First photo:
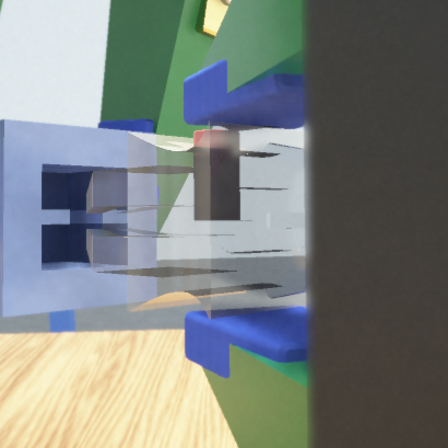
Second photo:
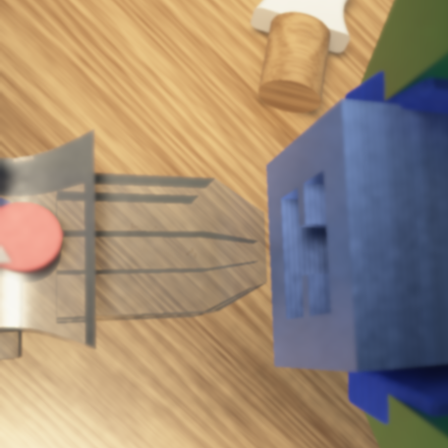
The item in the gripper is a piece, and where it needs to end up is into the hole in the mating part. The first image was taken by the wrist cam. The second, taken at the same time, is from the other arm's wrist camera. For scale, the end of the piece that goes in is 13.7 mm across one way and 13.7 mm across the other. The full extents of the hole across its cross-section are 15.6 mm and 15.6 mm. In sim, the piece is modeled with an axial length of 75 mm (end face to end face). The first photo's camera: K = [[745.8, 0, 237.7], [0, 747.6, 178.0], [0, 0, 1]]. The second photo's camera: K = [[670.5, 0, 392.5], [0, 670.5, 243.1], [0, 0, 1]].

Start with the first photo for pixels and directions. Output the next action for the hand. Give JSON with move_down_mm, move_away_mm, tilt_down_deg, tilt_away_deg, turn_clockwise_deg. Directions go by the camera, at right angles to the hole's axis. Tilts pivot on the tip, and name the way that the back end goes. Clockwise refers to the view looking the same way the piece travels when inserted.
{"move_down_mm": -0.7, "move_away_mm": -0.1, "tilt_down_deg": 0, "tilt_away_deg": 0, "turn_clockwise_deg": 0}
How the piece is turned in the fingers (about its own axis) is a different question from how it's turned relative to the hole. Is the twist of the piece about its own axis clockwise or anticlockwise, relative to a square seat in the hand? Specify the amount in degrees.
0.0 degrees
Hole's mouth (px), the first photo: (86, 216)
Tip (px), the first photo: (108, 221)
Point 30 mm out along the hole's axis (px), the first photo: (223, 215)
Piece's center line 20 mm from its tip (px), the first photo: (200, 220)
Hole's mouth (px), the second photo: (303, 250)
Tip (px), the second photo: (256, 252)
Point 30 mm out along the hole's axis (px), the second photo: (12, 251)
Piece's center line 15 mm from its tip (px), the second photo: (116, 252)
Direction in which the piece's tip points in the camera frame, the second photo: [0.89, 0.00, 0.45]
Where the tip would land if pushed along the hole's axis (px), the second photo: (301, 251)
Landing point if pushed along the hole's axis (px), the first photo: (87, 221)
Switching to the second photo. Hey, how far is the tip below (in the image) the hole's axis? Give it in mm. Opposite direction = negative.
0.2
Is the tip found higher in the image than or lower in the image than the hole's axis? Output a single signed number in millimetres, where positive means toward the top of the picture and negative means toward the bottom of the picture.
-0.2
